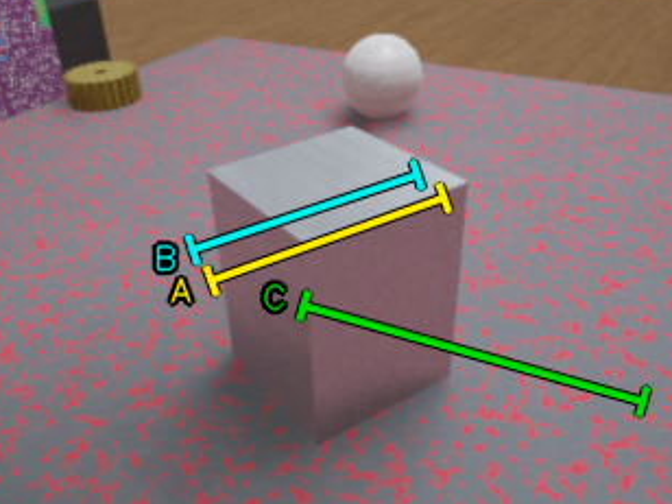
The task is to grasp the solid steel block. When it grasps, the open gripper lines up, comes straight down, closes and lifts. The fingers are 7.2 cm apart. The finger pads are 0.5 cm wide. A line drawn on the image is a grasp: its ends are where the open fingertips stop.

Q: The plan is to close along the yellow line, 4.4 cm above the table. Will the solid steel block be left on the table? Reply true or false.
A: false
